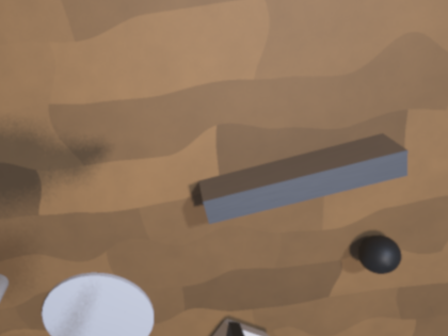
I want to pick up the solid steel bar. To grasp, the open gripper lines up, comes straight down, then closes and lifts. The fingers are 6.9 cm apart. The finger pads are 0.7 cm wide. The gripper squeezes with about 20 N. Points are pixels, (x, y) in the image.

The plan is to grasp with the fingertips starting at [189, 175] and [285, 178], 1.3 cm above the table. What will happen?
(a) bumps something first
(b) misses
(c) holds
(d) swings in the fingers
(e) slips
a
